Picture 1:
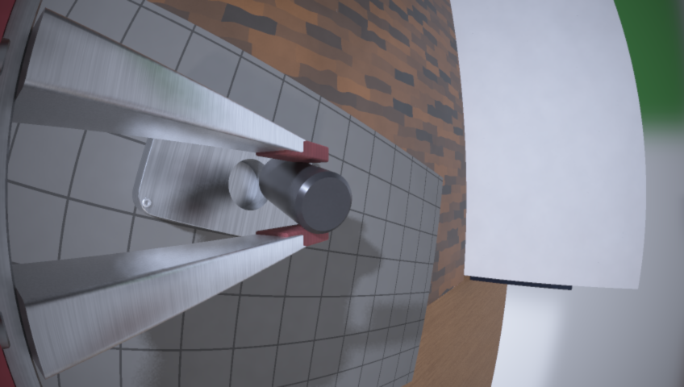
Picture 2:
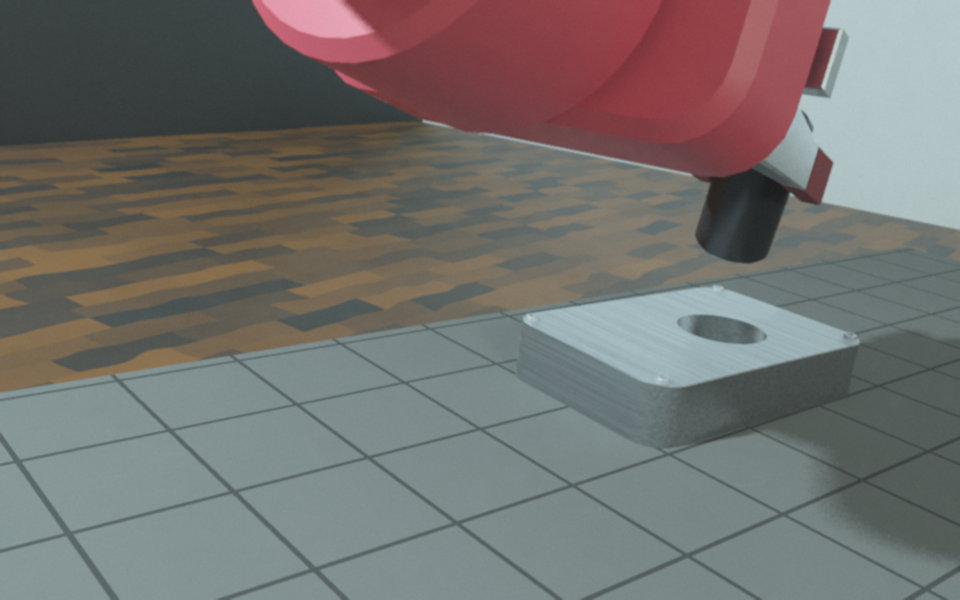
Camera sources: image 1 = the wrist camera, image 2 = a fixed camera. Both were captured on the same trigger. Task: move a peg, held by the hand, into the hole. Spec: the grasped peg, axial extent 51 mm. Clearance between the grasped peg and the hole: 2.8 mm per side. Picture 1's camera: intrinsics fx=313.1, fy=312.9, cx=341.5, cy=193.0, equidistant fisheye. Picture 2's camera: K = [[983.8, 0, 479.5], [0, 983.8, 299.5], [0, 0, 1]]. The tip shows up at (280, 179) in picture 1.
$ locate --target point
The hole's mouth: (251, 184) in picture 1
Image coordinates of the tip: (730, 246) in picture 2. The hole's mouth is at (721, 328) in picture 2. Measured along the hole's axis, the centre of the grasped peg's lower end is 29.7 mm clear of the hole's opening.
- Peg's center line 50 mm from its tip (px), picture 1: (325, 203)
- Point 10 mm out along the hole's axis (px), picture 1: (260, 184)
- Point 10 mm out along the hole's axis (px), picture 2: (726, 301)
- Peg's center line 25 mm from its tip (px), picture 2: (750, 184)
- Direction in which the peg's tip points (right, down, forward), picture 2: [-0.12, 0.78, 0.61]
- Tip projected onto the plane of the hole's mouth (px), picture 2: (716, 326)
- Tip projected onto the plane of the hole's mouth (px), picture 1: (251, 180)

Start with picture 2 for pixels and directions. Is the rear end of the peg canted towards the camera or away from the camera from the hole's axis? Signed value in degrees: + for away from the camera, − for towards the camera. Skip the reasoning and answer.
-19

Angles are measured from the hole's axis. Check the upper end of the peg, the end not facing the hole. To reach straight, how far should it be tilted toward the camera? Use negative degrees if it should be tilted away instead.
-19°

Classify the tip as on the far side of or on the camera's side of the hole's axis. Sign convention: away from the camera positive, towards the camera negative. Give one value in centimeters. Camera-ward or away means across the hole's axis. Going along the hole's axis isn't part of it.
0.10

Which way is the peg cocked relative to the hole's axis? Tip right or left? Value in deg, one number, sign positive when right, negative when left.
-7

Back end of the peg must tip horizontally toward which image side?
Left

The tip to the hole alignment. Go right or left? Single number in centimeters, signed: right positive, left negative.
0.20

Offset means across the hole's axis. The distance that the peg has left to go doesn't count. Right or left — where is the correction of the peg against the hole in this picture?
Right
